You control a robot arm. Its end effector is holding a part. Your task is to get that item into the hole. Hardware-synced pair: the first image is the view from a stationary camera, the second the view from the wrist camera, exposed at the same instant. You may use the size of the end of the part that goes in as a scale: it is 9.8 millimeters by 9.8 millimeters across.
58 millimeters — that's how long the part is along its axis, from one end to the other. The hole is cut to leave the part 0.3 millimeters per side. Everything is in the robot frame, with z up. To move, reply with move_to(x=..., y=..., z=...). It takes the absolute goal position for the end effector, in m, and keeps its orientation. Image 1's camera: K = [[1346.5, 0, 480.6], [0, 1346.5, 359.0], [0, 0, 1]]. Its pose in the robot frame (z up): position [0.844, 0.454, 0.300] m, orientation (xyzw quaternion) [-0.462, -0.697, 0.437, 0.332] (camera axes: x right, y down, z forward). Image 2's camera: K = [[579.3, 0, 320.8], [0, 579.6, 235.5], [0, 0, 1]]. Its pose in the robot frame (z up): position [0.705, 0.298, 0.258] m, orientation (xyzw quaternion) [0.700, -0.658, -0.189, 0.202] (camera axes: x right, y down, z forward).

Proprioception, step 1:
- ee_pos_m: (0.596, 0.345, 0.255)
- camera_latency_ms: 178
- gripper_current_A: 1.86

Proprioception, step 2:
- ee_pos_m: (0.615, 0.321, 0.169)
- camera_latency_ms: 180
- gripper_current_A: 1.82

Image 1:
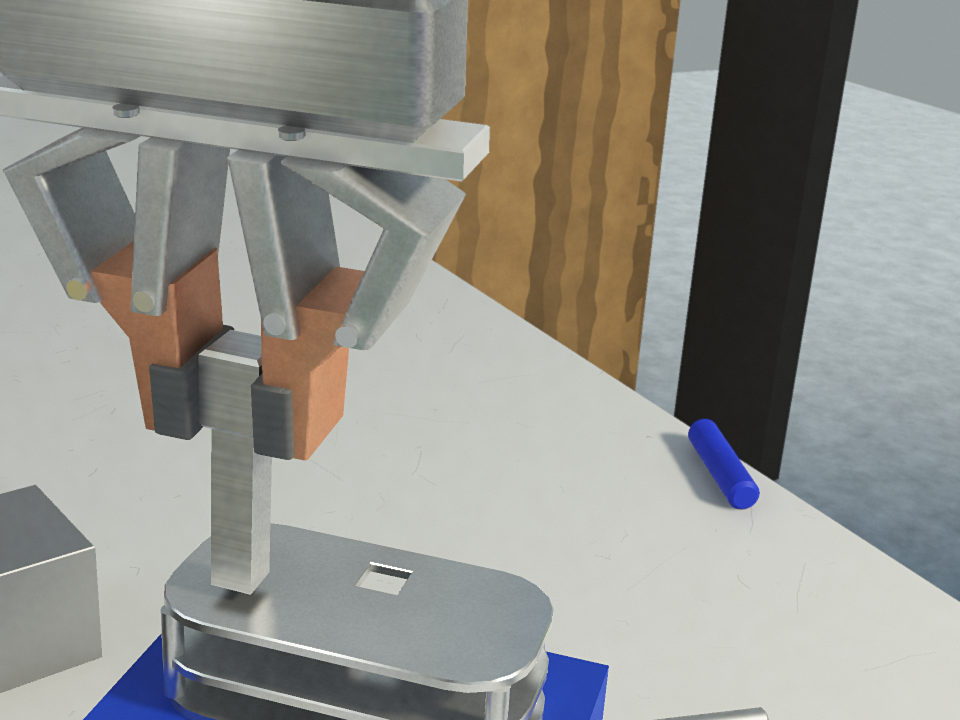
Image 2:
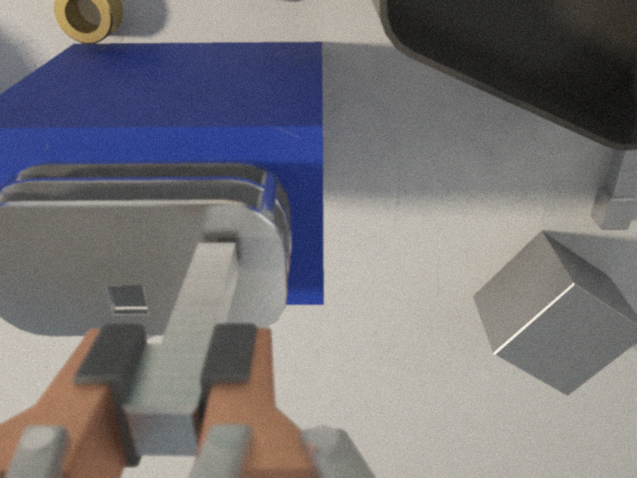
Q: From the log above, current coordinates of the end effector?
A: (0.615, 0.321, 0.169)

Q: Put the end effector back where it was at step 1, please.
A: move_to(x=0.596, y=0.345, z=0.255)

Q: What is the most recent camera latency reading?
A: 180 ms
